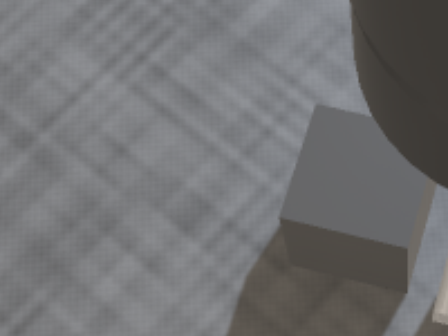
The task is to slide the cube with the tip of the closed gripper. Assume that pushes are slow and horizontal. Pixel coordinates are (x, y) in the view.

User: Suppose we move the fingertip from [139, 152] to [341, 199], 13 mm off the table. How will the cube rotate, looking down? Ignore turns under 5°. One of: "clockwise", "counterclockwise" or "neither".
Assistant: neither
